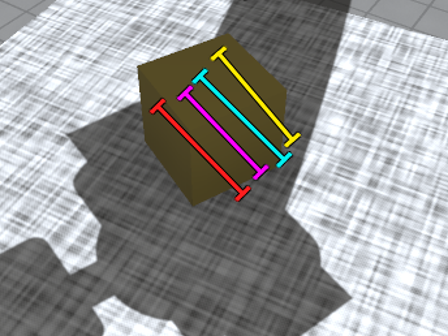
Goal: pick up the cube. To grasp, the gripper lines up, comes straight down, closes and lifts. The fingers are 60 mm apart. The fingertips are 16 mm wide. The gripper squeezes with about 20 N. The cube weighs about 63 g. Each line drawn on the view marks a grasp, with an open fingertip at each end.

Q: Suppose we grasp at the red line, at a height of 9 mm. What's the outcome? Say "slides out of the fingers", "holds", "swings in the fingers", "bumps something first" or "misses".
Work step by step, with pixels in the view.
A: Open fingertips: (157, 106) and (242, 193)
Way in: clear.
The fingers overlap it by 32 mm from their tips.
Width at the pads: 42 mm
Once gripped, the pads press on it head-on.
Weight: about 63 g
Center of mass: (210, 117), 8 mm horizontally from the middle of where it's gripped
The pads can hold that.
Answer: holds
